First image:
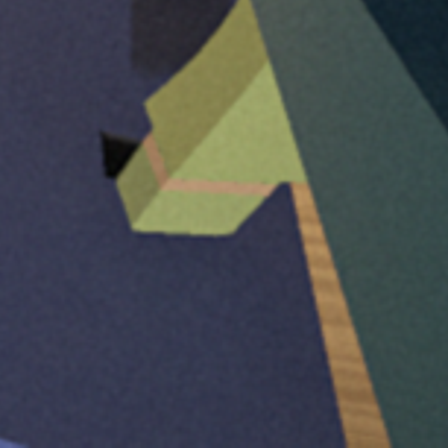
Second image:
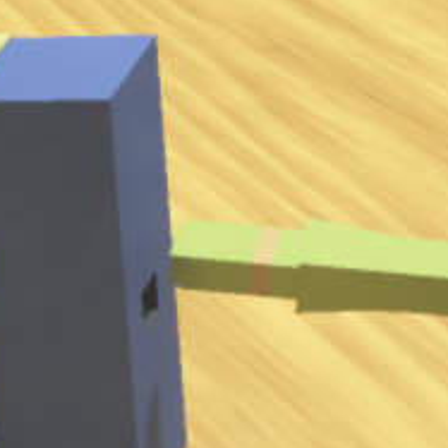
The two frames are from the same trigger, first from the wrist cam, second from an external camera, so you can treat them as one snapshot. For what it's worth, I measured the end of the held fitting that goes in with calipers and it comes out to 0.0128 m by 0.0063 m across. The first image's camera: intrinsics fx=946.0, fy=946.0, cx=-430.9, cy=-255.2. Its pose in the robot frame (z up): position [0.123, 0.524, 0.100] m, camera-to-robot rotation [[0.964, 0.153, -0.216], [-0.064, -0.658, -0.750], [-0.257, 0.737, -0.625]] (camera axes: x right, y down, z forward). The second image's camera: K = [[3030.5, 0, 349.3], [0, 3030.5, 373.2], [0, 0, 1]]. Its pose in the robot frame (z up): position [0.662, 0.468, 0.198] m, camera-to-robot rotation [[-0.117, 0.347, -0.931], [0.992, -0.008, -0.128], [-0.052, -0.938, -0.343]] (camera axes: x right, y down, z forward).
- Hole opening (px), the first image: [151, 164]
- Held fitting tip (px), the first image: [167, 213]
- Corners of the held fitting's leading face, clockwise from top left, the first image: [121, 192], [199, 197], [214, 235], [134, 230]
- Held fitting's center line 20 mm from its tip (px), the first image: [221, 147]
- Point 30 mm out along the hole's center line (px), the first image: [245, 88]
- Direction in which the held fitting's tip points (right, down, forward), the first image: [0.07, 0.75, 0.66]
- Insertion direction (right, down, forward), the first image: [0.06, 0.66, 0.75]
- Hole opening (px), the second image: [150, 302]
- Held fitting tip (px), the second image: [174, 252]
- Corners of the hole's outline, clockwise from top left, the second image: [155, 269], [158, 308], [144, 335], [141, 295]
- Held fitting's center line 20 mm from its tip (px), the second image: [292, 264]
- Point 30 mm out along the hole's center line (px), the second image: [326, 300]
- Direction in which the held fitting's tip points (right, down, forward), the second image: [-0.99, -0.10, 0.05]
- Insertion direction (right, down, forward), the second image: [-0.99, 0.01, 0.13]
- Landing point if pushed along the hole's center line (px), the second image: [147, 253]
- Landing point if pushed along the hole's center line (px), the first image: [154, 222]
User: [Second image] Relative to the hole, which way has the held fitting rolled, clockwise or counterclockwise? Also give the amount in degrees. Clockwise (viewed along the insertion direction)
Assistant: 10 deg counterclockwise
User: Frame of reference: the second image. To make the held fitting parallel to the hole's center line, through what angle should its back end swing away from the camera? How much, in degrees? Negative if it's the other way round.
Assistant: -4
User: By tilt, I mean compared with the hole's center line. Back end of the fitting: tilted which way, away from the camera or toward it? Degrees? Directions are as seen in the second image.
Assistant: Away from the camera, 4°
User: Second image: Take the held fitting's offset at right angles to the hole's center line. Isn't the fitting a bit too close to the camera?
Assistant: Yes
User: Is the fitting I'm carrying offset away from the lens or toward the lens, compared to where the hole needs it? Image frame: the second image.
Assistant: It's offset toward the lens.
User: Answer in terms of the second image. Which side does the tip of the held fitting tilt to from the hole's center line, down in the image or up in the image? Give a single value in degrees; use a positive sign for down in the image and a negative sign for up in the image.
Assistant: -6
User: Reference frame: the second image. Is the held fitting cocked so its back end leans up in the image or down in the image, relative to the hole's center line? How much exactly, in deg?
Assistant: 6 deg down
